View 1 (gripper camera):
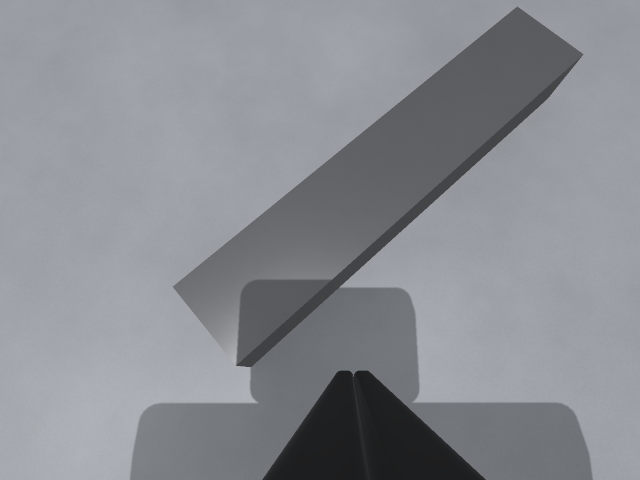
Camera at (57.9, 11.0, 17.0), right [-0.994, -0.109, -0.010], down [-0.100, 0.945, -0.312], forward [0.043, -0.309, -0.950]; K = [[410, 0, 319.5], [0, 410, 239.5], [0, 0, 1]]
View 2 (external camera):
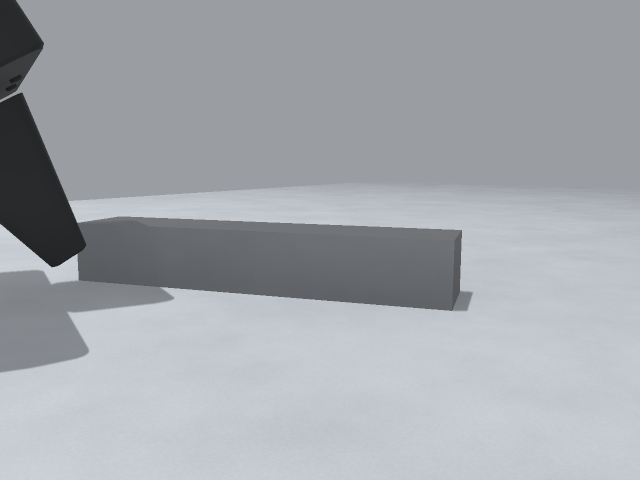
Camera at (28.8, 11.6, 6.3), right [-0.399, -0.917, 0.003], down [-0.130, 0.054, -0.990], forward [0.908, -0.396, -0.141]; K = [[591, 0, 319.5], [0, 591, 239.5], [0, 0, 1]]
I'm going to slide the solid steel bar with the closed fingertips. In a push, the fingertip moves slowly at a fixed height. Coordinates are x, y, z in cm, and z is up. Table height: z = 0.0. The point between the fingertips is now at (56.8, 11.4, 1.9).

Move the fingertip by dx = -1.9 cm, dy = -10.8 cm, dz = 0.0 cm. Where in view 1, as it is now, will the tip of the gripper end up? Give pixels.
(419, 127)

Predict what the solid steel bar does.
It slides along with almost no turn.

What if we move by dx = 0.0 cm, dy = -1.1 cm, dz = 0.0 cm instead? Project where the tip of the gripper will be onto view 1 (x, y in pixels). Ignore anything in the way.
(355, 357)
